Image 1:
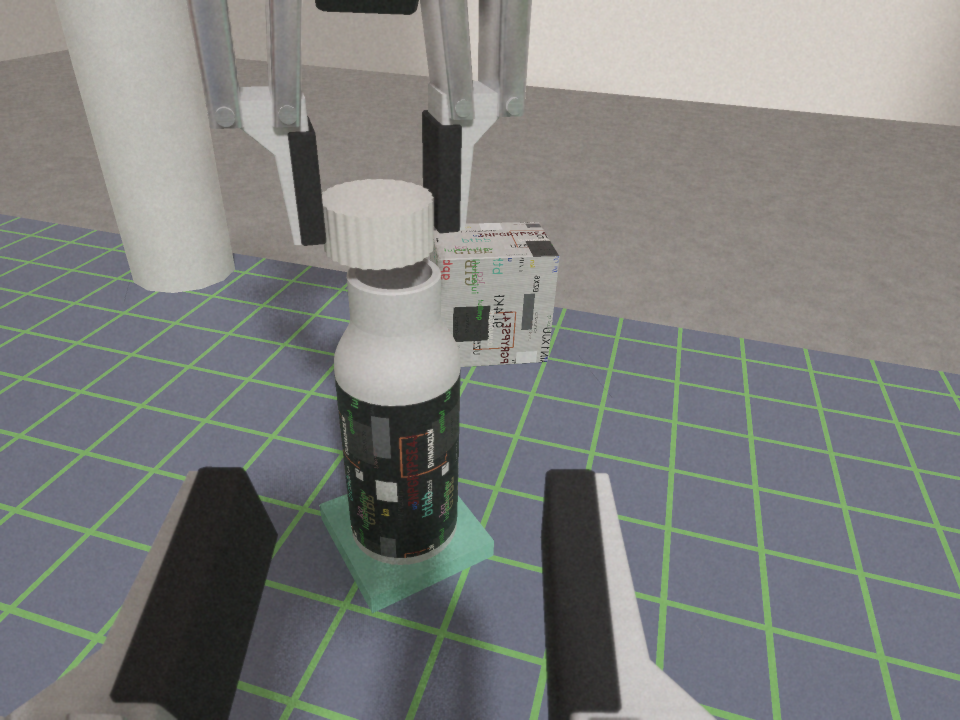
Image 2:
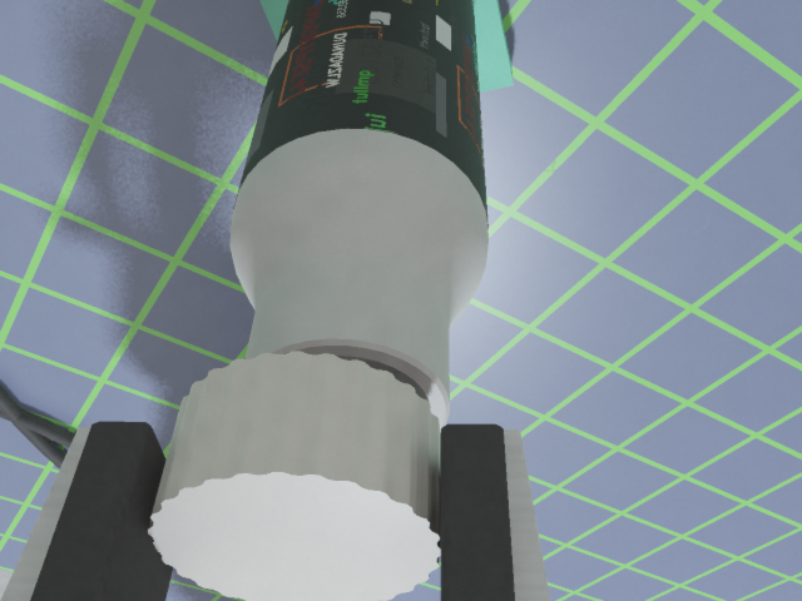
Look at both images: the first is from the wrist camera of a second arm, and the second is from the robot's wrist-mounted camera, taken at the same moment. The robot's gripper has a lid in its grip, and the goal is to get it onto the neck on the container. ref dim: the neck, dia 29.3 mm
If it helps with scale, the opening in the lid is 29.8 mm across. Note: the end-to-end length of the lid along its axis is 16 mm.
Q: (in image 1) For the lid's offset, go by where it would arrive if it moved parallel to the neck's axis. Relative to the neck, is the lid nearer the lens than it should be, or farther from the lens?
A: Farther

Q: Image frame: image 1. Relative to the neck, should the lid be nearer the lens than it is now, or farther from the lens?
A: Nearer

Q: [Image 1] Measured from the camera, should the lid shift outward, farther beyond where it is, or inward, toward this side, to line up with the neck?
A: Inward

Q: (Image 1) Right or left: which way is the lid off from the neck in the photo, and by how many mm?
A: Left, 4 mm
